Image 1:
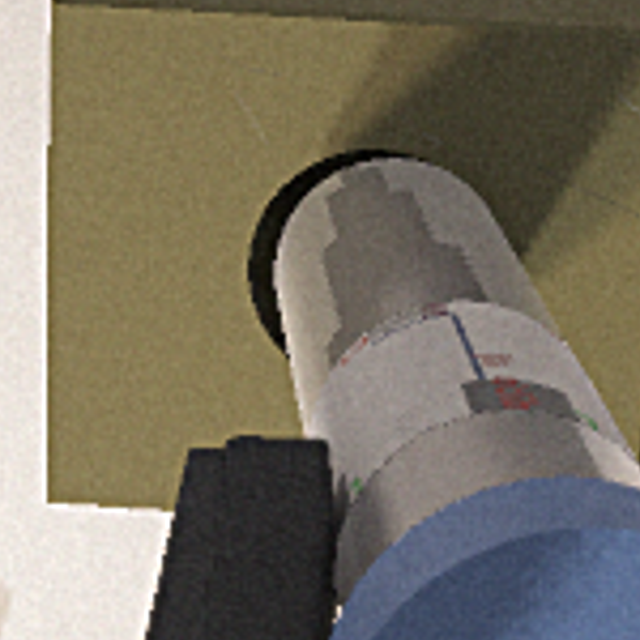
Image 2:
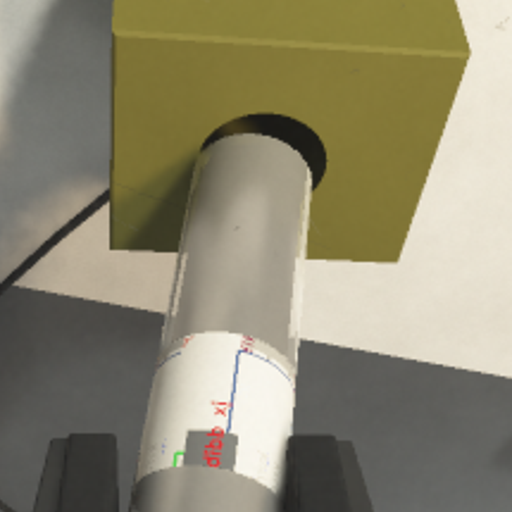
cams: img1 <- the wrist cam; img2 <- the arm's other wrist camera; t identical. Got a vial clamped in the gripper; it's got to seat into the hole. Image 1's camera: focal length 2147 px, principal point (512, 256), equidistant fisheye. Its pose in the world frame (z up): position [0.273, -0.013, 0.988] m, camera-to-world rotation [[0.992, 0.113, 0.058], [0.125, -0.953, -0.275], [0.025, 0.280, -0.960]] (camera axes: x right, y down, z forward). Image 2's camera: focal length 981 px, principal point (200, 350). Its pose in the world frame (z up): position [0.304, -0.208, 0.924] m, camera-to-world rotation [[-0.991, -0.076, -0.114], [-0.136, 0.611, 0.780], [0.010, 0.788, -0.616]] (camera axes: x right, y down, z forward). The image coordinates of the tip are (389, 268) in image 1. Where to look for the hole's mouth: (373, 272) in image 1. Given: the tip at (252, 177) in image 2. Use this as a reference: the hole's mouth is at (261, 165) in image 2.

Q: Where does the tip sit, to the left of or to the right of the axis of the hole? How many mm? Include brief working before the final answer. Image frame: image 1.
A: Tip at (389, 268), hole at (373, 272)
Gap along the axis ≈ 2.2 mm
Pushed straight in, it lands at (390, 262)
Its miss has a component of 15.5 px right
Scale that way ≈ 9.58 px/mm
Offset = 15.5 / 9.58 = 1.6 mm
=> 1.6 mm right
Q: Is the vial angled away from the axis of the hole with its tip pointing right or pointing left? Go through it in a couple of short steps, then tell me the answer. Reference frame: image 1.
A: Tip at (389, 268)
50 mm back along its center line: (454, 440)
If it were straight, that would be at (371, 444)
The difference has a component of 82.3 px right
At about 12.3 px/mm, that's 82.3 / 12.3 = 6.7 mm
Its rear end leans asin(6.7 / 50) = 8° that way, so its tip points left
=> Left
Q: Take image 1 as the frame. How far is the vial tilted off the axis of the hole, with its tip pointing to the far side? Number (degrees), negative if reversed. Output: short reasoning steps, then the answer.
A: If it were straight, the vial would be seen about 17° from end-on
It's seen about 17° from end-on
Its rear end leans 17 - 17 = 0°
=> 0
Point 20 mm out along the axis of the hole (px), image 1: (365, 332)
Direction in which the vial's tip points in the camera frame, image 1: [-0.16, -0.27, 0.95]
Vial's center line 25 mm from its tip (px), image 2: (240, 268)
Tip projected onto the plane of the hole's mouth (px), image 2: (252, 169)
